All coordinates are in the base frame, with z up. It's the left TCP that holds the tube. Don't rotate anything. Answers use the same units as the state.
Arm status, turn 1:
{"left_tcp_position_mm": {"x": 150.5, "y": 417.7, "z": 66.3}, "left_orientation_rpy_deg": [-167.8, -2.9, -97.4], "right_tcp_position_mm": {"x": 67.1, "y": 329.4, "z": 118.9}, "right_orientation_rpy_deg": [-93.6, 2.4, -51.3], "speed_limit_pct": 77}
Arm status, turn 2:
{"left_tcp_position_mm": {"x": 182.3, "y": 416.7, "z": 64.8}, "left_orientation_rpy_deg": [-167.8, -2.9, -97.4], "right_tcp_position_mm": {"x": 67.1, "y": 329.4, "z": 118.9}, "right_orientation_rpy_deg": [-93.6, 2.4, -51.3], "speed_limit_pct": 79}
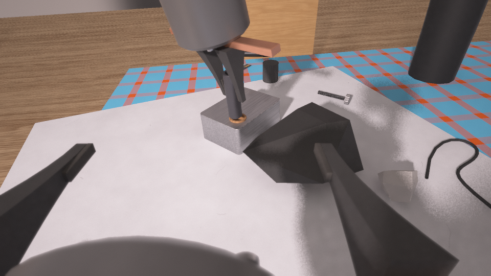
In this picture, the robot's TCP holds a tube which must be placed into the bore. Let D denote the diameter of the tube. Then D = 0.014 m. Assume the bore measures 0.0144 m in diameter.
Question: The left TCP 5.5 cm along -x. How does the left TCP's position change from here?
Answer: {"x": -55.0, "y": 0.0, "z": 0.0}
